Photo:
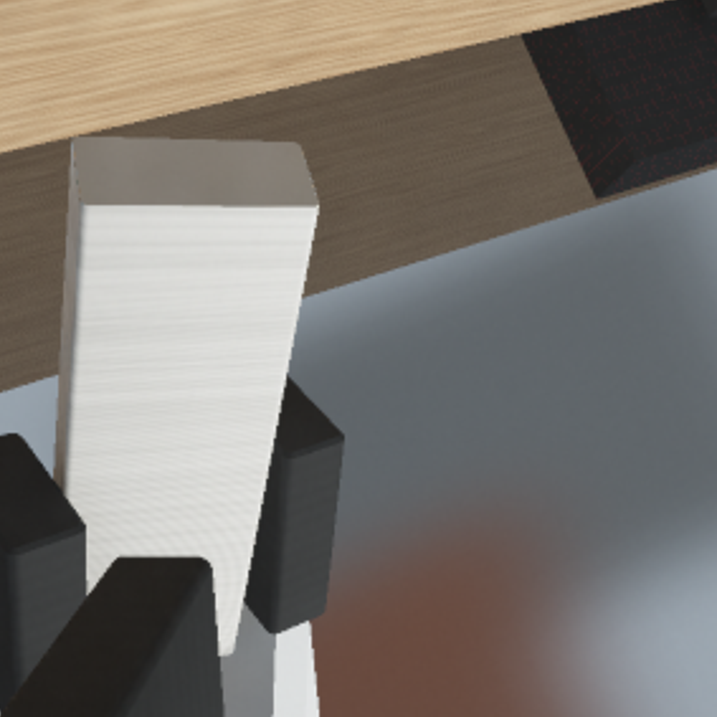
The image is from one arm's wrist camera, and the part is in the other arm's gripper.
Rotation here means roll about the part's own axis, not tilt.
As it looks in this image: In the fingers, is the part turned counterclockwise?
no
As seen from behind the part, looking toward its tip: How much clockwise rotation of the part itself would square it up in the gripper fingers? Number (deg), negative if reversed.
19.1
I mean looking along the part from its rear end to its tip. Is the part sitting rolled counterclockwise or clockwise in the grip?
counterclockwise
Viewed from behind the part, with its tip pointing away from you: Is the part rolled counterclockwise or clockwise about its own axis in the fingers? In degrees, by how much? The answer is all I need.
counterclockwise, 19.1°
